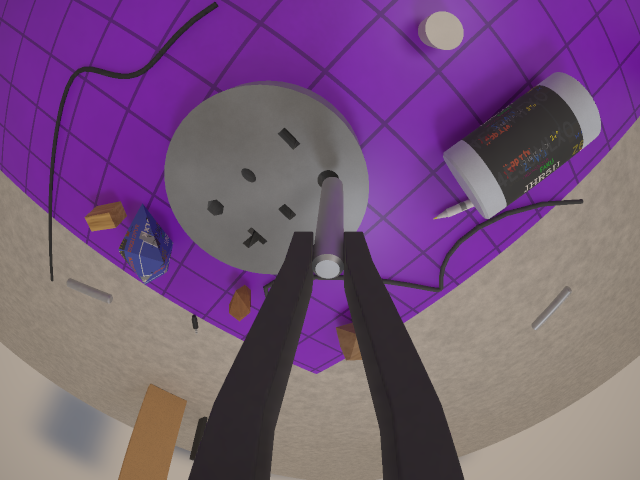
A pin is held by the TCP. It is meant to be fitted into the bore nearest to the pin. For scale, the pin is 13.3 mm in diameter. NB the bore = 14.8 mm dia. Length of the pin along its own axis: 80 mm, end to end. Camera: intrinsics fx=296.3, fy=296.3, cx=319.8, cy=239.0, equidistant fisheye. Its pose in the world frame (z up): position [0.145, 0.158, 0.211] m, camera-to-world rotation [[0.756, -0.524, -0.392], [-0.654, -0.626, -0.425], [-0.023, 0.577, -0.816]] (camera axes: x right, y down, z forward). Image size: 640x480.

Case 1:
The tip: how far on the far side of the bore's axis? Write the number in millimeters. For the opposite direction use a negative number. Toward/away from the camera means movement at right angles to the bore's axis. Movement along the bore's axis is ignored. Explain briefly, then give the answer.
Tip at (332, 185), bore at (328, 180)
Gap along the axis ≈ 15.4 mm
Pushed straight in, it lands at (332, 175)
Its miss has a component of 4.3 px nearer to the camera
Scale that way ≈ 1.34 px/mm
Offset = 4.3 / 1.34 = 3.2 mm
Answer: -3.2
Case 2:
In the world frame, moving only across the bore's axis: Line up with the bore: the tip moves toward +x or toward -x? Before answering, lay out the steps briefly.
Move to the right ≈ -2.8 mm, along [0.78, -0.63, 0.00]
Move further from the camera ≈ 3.2 mm, along [-0.63, -0.78, 0.00]
x: -2.8 × 0.78 + 3.2 × -0.63 = -4.2 mm
Answer: -x
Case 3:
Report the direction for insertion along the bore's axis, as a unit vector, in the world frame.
[0.00, 0.00, -1.00]
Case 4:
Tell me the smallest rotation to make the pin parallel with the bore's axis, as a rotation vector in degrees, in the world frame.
[1, 2, 0]
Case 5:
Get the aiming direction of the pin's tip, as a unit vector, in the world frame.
[0.03, -0.02, -1.00]
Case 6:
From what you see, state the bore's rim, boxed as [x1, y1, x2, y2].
[317, 170, 339, 189]
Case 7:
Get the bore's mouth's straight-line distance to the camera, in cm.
20.3 cm
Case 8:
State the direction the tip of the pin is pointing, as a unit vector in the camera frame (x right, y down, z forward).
[0.06, -0.58, 0.81]
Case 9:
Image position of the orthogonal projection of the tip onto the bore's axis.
(328, 189)
